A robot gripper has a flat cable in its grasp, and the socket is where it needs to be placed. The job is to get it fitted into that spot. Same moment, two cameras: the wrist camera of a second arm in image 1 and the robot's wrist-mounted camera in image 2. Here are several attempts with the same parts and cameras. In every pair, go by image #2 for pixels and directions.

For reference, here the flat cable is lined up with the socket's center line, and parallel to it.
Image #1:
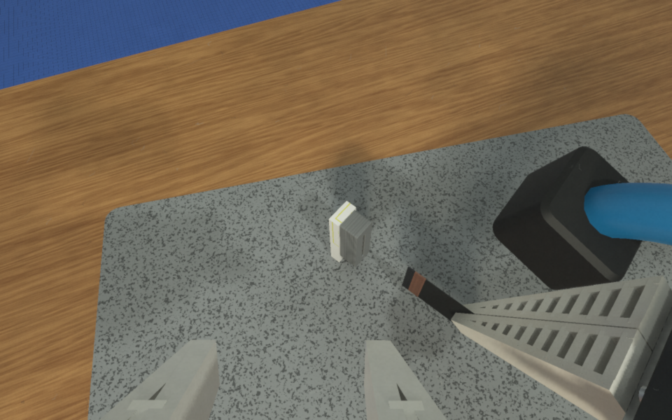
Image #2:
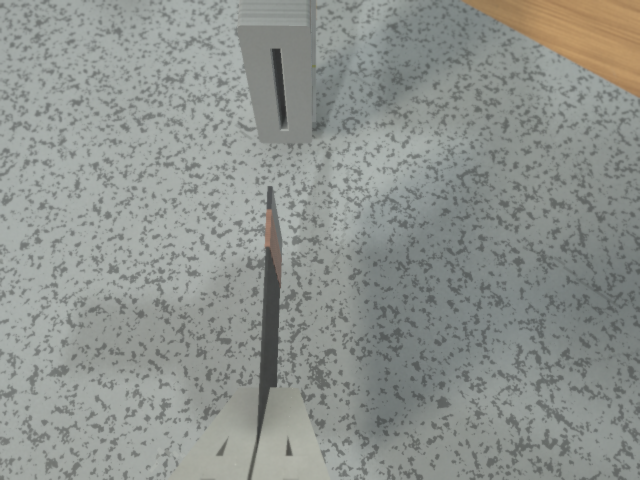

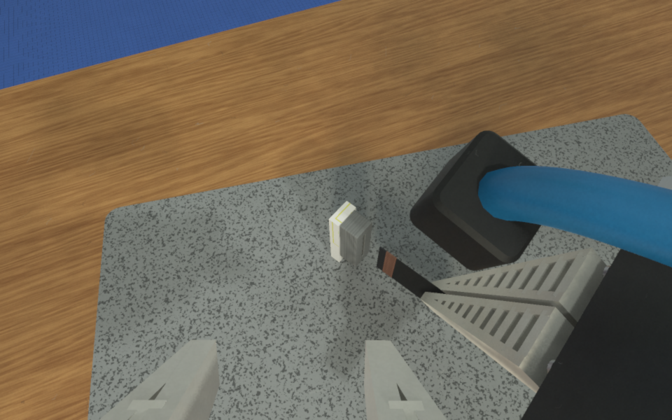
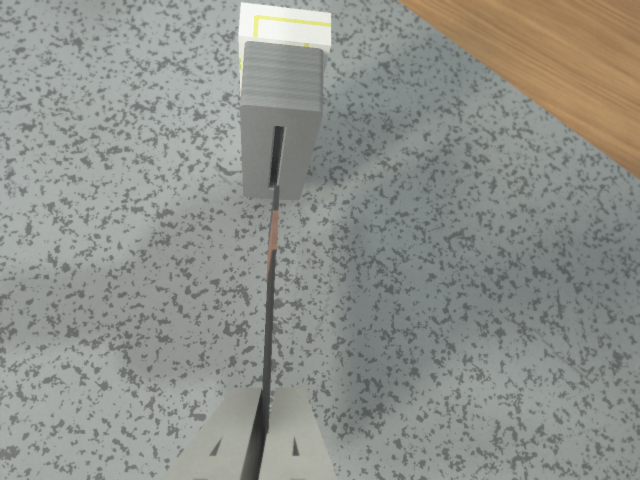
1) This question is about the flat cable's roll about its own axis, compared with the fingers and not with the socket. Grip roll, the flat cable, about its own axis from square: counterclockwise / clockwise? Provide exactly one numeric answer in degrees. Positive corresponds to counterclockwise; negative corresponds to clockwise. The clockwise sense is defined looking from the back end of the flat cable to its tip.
-8
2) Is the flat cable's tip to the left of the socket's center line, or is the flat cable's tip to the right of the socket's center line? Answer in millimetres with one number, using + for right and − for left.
-0.1
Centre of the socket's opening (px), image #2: (275, 162)
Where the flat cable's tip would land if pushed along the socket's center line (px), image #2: (275, 162)

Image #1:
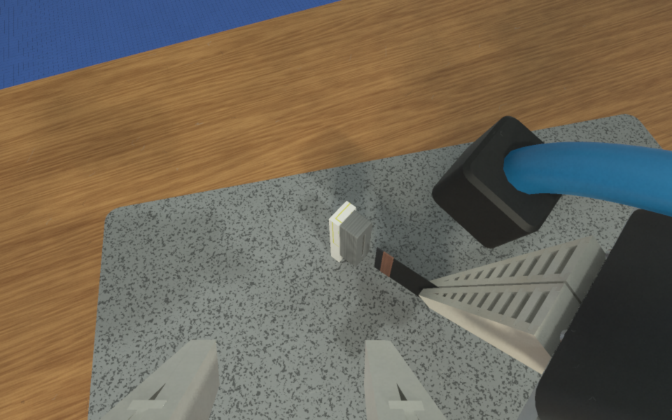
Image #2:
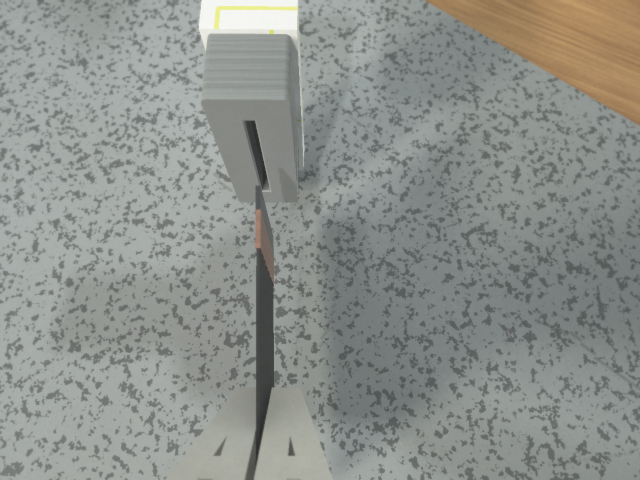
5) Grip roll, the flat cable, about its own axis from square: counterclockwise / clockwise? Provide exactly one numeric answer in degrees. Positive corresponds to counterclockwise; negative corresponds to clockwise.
0
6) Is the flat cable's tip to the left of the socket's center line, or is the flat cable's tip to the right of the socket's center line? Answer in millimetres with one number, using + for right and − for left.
1.6
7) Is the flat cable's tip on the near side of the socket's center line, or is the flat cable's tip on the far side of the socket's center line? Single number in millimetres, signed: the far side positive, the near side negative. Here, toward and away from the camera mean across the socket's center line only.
5.1
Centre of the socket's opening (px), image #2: (259, 161)
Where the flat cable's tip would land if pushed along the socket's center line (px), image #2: (267, 175)

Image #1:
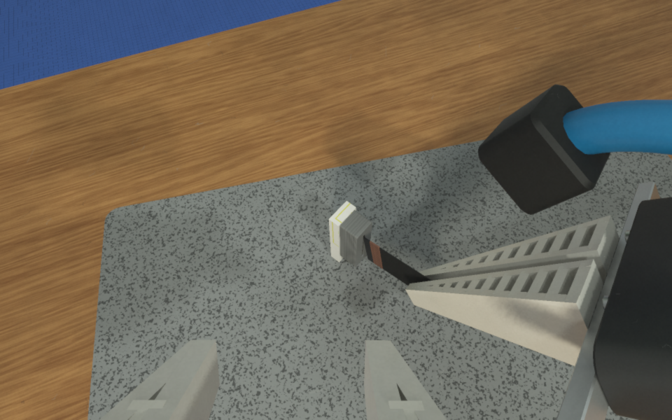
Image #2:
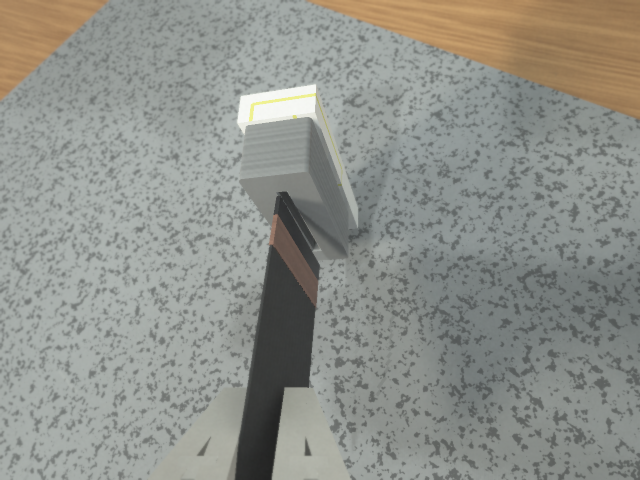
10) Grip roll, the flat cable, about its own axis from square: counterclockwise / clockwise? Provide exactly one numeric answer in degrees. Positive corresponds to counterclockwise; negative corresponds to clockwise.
17
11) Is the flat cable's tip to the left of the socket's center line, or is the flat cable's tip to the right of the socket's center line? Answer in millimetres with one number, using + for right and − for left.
-0.1
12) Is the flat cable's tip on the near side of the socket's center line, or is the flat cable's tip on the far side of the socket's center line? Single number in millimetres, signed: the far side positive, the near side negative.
0.2
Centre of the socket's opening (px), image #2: (301, 225)
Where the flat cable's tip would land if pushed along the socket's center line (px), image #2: (300, 225)

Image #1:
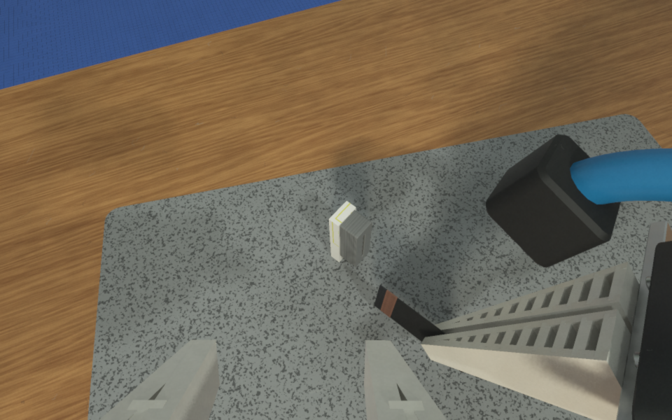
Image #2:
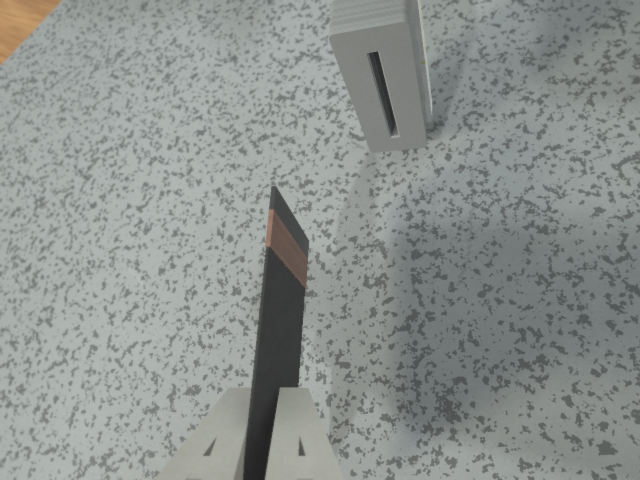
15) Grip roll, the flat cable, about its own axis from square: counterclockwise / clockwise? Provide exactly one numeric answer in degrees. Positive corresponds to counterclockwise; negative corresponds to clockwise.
12
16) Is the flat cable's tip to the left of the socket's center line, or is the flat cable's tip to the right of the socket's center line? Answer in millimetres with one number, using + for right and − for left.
-15.7
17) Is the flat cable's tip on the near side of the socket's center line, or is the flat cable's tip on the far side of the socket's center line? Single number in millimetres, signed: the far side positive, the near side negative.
5.4
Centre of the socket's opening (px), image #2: (385, 100)
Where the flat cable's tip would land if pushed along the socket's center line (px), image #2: (301, 115)

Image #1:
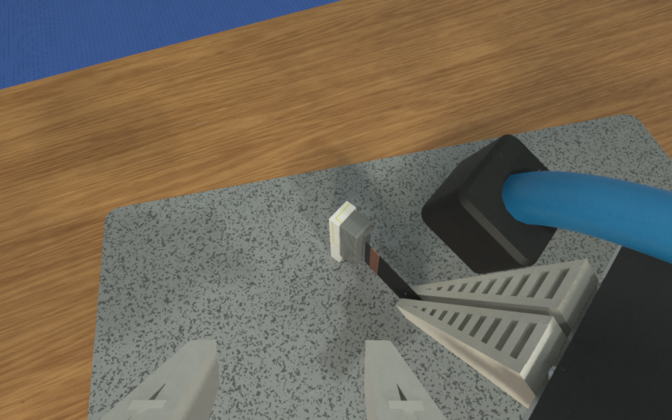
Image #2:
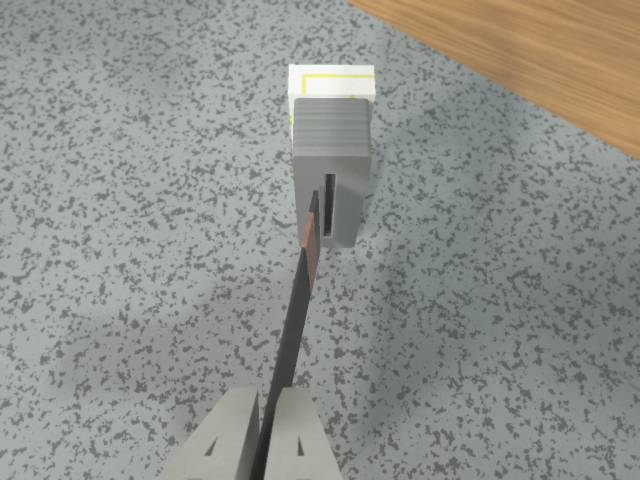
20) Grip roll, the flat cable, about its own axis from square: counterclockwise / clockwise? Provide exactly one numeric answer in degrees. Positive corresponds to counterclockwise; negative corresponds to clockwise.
2
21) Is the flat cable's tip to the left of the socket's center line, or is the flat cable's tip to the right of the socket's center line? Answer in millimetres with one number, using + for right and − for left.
-2.1
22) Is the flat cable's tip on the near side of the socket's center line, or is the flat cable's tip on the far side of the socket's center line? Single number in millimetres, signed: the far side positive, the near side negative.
-0.2
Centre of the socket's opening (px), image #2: (329, 210)
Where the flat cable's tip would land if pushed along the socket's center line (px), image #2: (317, 209)
